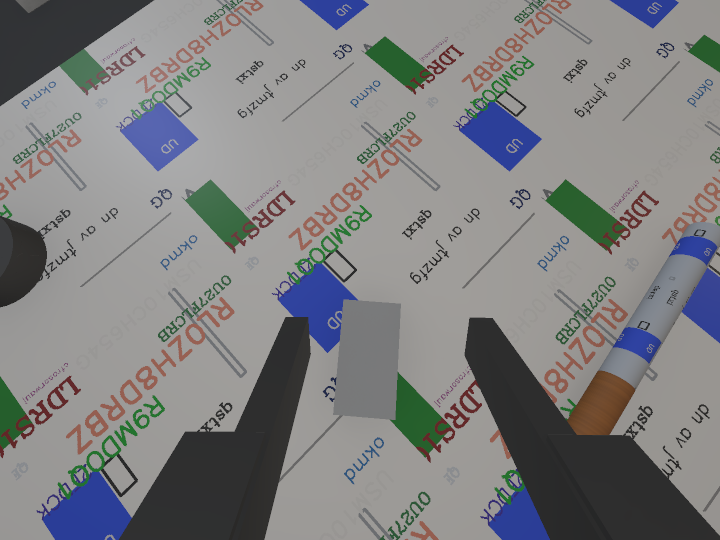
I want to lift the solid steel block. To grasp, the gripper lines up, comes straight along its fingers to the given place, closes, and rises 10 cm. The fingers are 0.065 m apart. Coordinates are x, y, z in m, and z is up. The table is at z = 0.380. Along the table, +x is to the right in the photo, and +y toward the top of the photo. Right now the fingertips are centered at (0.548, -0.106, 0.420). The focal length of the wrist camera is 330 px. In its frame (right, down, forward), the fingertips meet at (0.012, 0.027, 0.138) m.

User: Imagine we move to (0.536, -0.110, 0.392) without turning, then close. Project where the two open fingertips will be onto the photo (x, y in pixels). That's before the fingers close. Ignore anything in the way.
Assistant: (295, 343) and (425, 344)

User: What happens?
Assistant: It's held firmly, and lifts cleanly.

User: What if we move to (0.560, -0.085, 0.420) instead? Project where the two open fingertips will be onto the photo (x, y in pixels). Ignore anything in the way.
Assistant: (339, 284) and (489, 284)

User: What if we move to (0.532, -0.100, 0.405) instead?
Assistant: (283, 321) and (422, 322)

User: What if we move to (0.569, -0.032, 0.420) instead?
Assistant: (361, 174) and (500, 174)

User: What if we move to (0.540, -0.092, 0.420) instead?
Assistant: (294, 299) and (445, 300)

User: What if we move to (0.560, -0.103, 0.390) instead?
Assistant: (344, 331) and (472, 331)
